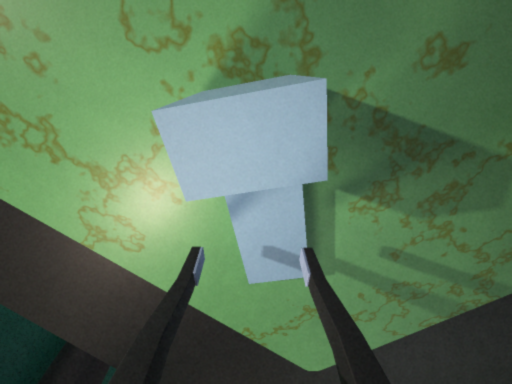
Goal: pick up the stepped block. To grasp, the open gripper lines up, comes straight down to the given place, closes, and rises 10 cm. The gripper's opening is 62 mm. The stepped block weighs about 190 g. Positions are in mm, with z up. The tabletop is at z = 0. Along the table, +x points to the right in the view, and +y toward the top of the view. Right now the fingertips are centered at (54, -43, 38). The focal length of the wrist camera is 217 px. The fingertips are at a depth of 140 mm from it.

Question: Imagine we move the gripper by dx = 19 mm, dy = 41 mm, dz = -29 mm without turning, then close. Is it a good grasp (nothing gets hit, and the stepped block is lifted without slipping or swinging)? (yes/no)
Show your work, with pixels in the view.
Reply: Open fingertips: (234, 175) and (326, 177)
Their height above the table: 8 mm
Way in: a finger hits the stepped block at (232, 186).
Answer: no

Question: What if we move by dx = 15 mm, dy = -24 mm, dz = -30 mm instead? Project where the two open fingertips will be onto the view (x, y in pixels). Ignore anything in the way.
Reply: (233, 248) and (309, 248)

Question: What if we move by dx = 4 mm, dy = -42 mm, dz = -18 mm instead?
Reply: (219, 274) and (295, 275)

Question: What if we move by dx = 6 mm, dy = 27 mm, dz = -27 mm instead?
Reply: (216, 196) and (305, 197)

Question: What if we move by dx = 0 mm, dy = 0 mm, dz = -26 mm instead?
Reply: (211, 227) and (293, 228)

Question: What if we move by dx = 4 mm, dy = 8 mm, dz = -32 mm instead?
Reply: (217, 213) and (299, 214)
